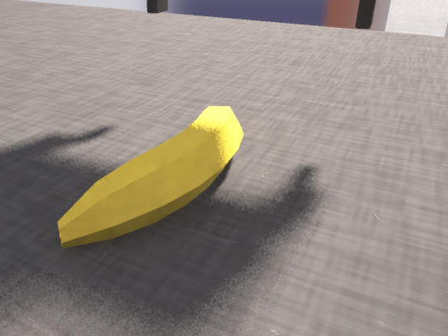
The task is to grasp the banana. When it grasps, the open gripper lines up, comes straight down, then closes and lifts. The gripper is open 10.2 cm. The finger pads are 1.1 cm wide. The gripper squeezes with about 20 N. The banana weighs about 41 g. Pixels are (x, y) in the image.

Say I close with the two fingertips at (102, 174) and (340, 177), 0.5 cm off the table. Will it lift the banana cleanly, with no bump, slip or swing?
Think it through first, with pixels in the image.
Way in: clear.
The fingers overlap it by 1.8 cm from their tips.
Width at the pads: 3.0 cm
Once gripped, the pads press on it about 5° from head-on.
Weight: about 41 g
Center of mass: (185, 159), 0.5 cm horizontally from the middle of where it's gripped
The pads can hold that.
Answer: Yes
